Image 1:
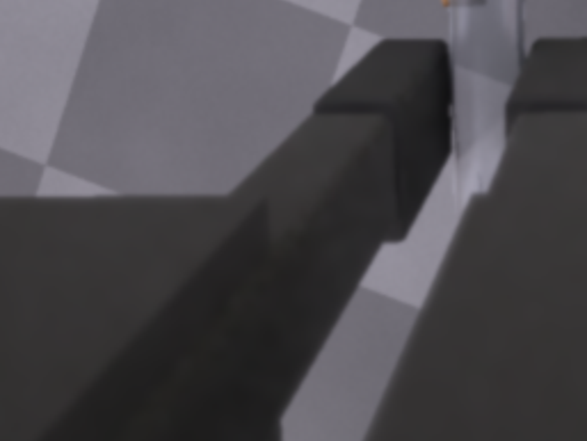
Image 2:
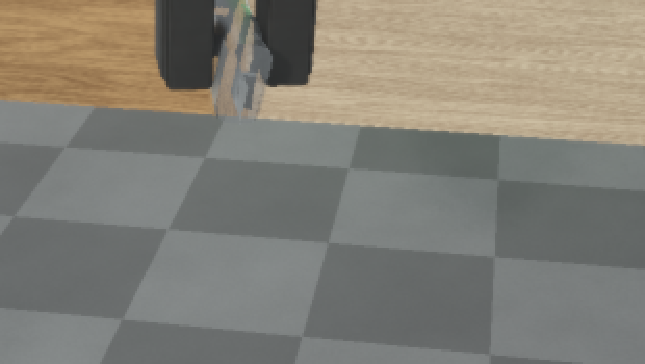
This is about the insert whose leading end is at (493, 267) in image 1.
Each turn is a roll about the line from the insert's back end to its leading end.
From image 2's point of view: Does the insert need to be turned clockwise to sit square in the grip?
No
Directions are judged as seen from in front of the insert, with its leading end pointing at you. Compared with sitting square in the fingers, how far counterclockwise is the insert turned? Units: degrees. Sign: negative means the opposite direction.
-10
